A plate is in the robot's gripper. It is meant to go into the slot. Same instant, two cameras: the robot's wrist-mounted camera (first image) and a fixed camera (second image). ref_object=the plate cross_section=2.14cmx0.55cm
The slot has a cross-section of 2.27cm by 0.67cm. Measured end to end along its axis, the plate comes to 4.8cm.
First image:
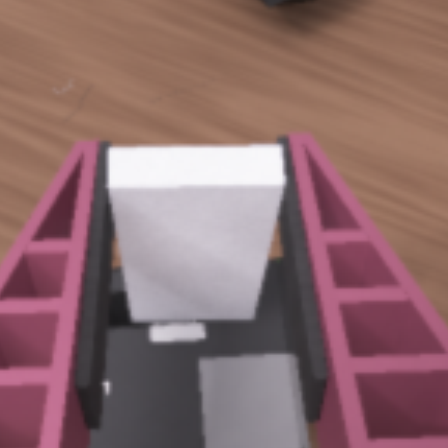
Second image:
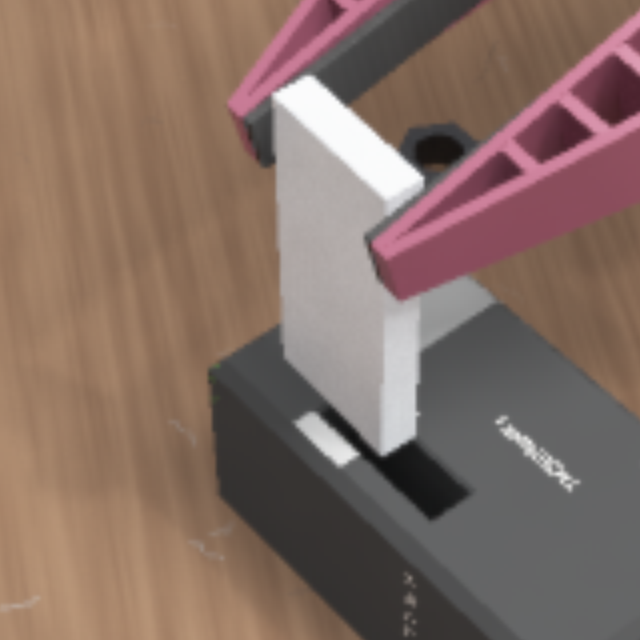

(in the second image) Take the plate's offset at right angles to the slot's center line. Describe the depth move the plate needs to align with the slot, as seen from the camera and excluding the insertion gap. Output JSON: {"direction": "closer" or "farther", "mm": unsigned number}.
{"direction": "closer", "mm": 8.2}

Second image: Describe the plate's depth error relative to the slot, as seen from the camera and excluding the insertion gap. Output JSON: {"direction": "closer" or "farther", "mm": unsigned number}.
{"direction": "farther", "mm": 8.2}

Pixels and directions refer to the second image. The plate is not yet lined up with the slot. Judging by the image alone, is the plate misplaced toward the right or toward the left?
Toward the left

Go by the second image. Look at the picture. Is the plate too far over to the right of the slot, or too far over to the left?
left
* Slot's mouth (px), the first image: (136, 307)
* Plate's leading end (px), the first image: (192, 305)
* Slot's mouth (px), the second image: (393, 451)
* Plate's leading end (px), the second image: (348, 396)
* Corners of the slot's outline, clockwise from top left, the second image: (317, 412), (356, 386), (471, 491), (431, 518)
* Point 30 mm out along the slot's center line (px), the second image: (396, 297)
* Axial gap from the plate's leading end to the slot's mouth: 1.1 mm
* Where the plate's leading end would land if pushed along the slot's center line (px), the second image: (348, 401)
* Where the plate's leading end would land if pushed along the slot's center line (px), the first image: (192, 308)
